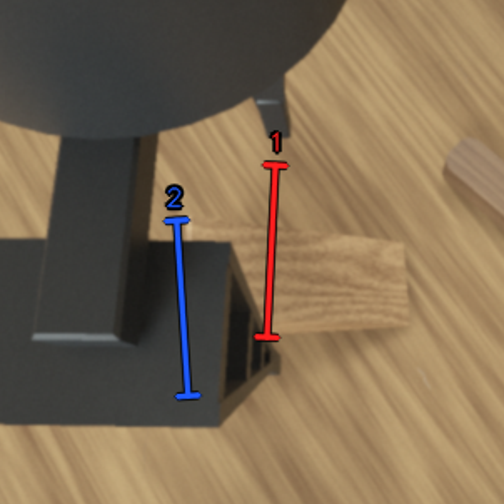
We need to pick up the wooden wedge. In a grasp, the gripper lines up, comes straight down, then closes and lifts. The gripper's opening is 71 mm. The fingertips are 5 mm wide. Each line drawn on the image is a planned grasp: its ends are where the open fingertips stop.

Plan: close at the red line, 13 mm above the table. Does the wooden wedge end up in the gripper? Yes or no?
Yes
